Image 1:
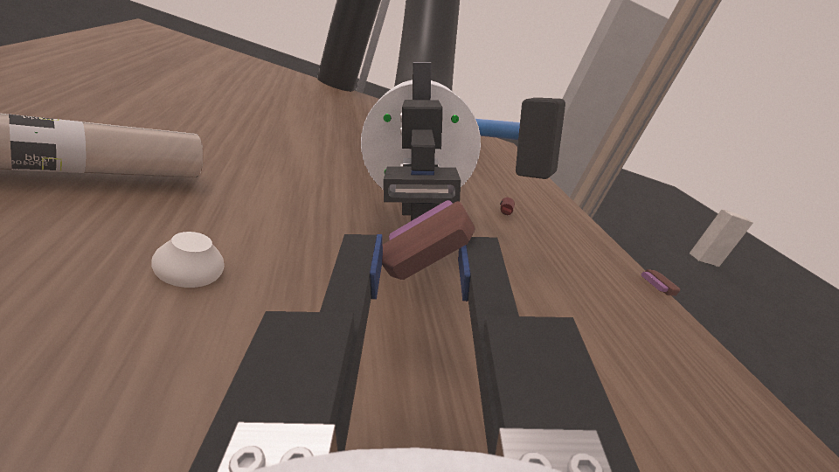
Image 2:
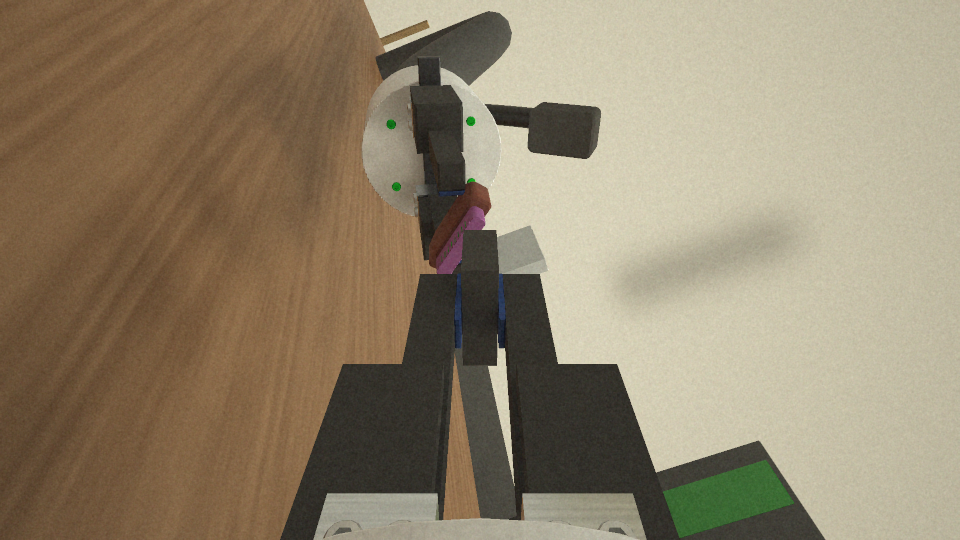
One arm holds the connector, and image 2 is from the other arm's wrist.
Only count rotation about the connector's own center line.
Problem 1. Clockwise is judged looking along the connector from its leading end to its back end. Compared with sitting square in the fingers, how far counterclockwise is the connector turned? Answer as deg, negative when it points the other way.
-31
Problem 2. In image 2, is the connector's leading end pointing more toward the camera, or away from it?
Toward
